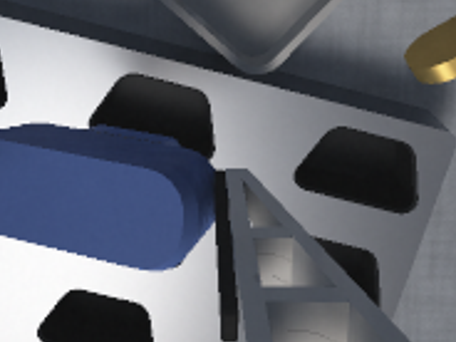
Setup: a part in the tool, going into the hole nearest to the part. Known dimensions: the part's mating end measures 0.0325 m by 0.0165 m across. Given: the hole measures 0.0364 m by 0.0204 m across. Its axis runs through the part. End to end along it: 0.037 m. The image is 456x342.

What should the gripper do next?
Swing the part's back end 17 degrees right and 13 degrees away from the camera, pivoting on its leading end. Twist it 9 degrees clockwise, as seen from its back end. Move the part 3.5 mm right. Then slide it straight in.
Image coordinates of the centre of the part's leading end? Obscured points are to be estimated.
(133, 165)
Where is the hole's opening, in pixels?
(157, 116)
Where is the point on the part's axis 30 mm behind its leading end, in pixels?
(79, 192)
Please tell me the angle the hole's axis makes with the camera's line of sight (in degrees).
22 degrees
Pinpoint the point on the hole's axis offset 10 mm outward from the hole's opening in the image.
(155, 129)
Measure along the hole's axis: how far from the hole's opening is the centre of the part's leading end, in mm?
33.6 mm
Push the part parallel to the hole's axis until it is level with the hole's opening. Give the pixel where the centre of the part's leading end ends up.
(145, 112)
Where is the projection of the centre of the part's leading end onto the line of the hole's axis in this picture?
(148, 169)
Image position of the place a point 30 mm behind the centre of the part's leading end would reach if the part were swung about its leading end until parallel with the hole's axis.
(117, 238)
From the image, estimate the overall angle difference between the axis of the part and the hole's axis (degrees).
21 degrees
